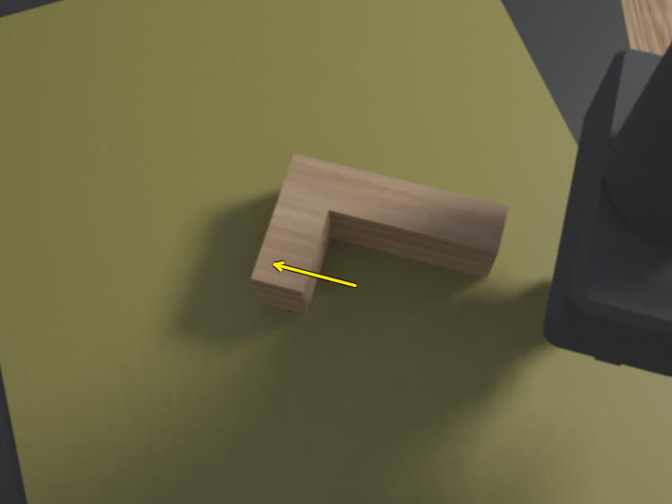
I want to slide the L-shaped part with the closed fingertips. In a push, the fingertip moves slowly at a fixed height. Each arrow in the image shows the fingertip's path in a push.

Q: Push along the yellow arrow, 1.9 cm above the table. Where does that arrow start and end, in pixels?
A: From (355, 285) to (274, 264)

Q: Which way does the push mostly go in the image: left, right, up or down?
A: left

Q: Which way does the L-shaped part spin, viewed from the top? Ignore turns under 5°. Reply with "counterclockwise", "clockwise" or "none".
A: clockwise
